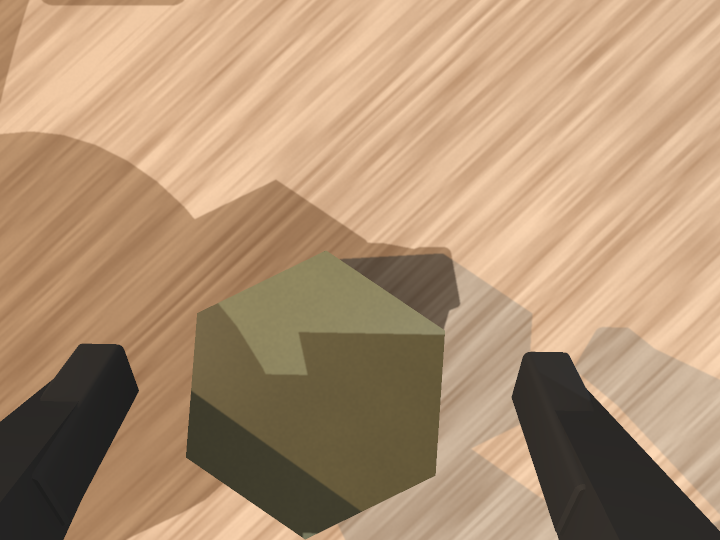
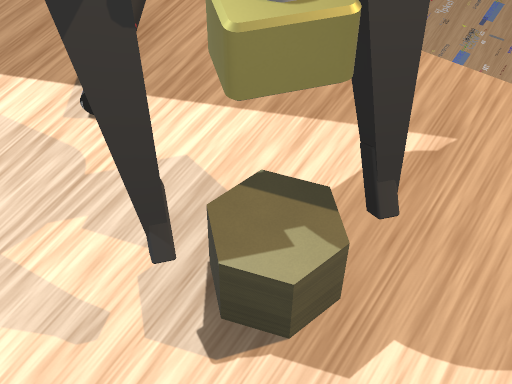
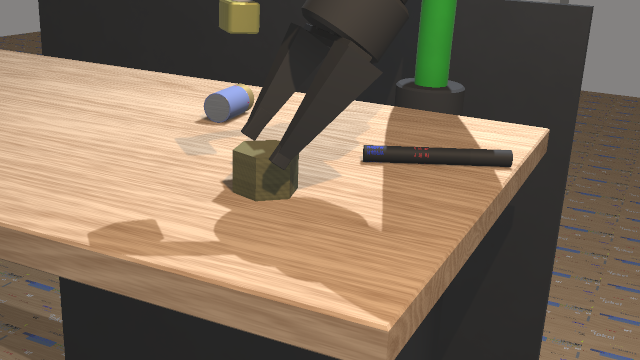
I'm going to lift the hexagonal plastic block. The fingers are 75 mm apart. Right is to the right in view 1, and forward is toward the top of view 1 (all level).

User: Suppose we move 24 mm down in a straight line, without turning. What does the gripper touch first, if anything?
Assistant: Nothing
